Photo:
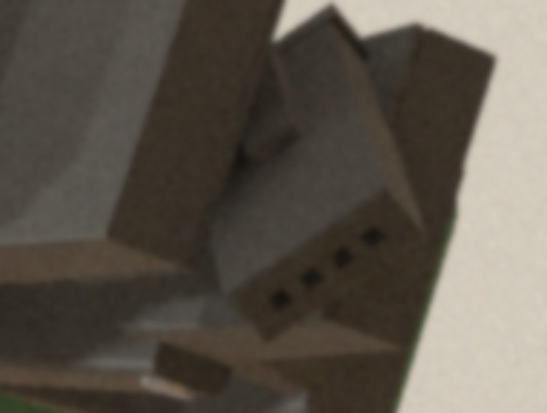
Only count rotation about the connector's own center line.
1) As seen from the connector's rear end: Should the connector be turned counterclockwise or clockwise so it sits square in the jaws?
clockwise
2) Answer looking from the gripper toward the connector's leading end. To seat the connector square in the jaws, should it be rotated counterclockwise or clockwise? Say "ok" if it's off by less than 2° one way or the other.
clockwise
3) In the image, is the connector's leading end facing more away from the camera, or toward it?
toward
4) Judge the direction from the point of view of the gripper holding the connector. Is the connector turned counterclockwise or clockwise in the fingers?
counterclockwise
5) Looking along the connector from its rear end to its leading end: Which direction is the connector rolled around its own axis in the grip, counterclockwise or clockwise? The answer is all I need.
counterclockwise
